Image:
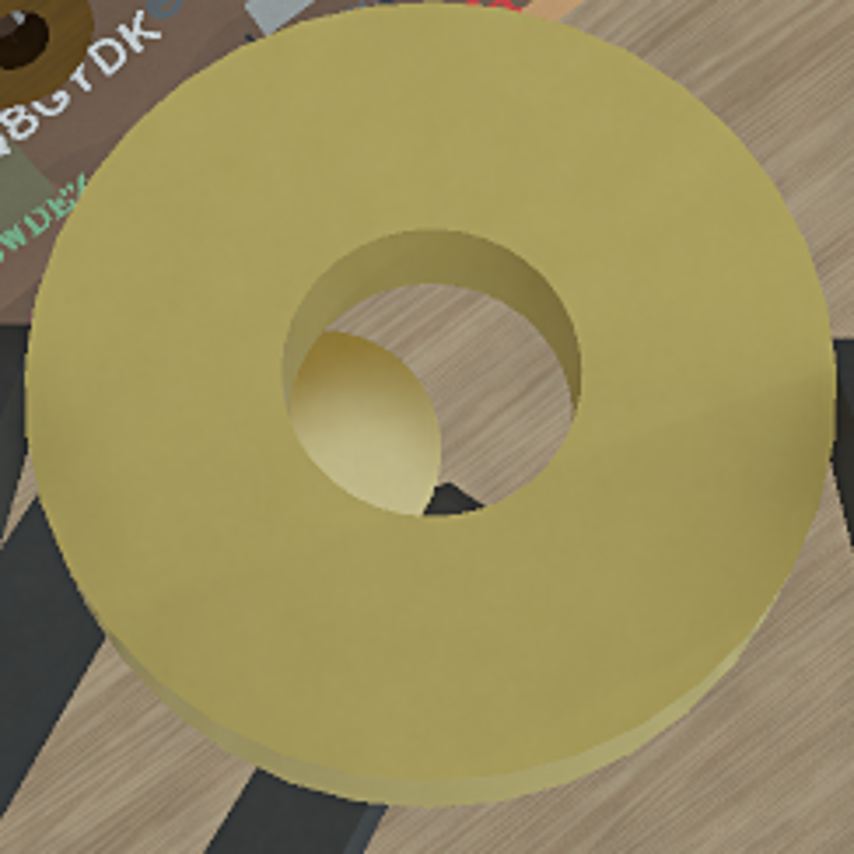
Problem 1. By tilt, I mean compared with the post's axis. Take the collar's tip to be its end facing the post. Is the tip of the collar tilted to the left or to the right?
The tip is tilted to the right.
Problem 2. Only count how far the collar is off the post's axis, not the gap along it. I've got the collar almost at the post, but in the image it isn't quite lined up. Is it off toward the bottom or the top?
bottom
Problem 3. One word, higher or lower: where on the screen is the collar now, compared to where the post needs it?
lower
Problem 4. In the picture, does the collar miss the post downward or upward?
It misses downward in the picture.
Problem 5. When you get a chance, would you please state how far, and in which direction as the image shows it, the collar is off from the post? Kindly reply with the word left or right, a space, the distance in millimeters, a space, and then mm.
right 5.0 mm
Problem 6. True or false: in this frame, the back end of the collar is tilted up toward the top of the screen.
True
